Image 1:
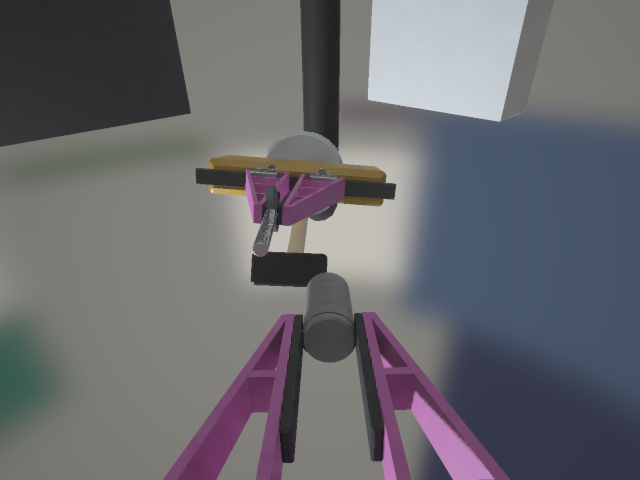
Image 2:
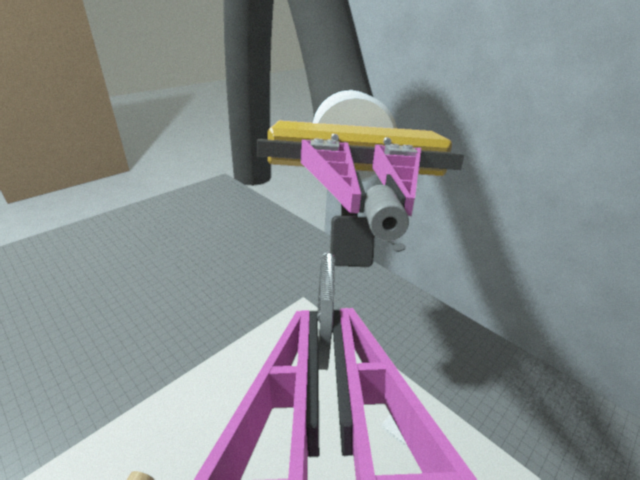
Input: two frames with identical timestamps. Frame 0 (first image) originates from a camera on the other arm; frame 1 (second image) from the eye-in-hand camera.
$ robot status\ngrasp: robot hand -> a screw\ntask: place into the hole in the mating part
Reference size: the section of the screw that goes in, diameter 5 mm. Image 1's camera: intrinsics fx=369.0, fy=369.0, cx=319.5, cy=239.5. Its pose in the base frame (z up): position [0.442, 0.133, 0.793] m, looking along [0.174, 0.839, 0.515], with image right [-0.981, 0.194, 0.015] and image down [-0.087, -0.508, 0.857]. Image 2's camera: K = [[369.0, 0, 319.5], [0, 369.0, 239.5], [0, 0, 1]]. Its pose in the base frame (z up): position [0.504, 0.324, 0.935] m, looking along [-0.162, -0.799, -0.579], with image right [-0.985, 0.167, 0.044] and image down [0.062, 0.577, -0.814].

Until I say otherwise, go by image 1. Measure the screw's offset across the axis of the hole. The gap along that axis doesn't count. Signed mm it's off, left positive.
23.1 mm
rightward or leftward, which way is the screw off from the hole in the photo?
leftward
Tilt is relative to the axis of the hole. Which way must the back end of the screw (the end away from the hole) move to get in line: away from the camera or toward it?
Away from the camera
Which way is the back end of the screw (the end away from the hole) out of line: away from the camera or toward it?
Toward it
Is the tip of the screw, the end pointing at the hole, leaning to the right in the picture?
Yes
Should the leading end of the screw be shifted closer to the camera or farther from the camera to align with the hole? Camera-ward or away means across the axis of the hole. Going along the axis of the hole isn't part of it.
farther
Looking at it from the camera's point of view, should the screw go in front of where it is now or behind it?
behind
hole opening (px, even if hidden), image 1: x=327, y=291
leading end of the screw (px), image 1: x=260, y=249
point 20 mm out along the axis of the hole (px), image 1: x=327, y=266
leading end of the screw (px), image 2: x=327, y=258
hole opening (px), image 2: x=389, y=223
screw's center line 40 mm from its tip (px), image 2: x=324, y=337
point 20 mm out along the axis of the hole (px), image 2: x=400, y=248
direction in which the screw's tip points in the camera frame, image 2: [0.04, -0.47, 0.88]
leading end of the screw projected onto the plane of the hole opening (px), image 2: x=327, y=255
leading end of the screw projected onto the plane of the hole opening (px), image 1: x=258, y=252
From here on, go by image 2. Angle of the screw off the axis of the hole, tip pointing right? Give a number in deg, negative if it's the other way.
2.3
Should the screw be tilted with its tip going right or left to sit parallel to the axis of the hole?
left
